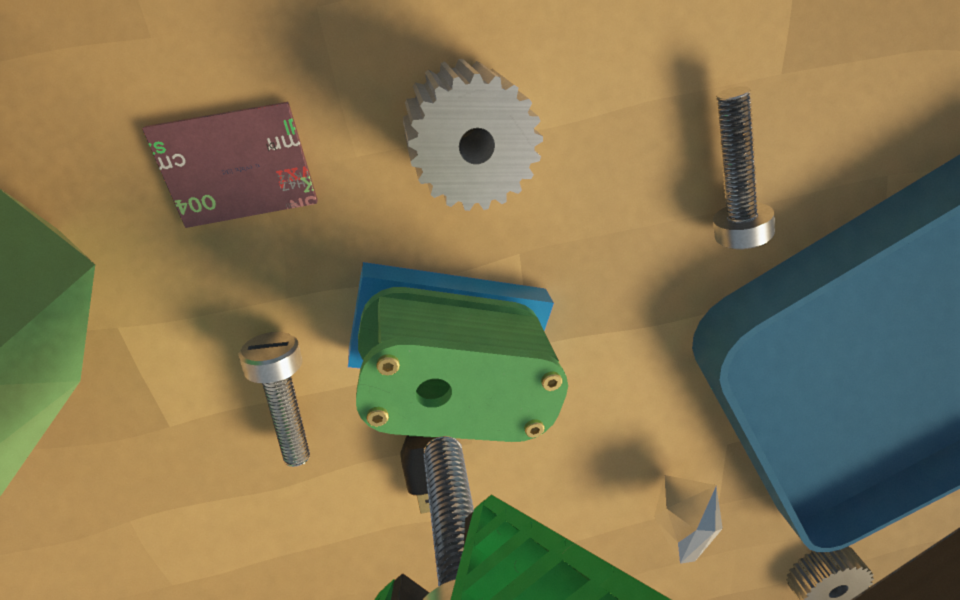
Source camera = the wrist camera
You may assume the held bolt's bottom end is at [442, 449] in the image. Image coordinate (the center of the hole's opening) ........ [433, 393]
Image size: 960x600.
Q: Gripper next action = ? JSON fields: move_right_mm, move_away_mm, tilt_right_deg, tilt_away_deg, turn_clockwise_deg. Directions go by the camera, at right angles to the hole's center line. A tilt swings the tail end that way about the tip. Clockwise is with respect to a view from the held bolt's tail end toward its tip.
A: {"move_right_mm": 0.0, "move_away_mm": -0.2, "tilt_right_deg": 0, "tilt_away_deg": 0, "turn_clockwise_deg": 0}
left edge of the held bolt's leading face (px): [424, 453]
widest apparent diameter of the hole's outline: 37 px
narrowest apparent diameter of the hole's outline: 29 px
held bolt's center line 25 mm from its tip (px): [458, 556]
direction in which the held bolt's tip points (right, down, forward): [-0.16, -0.49, 0.86]
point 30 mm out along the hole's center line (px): [449, 494]
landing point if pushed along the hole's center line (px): [434, 393]
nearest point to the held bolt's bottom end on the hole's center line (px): [442, 449]
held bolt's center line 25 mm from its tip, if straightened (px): [459, 556]
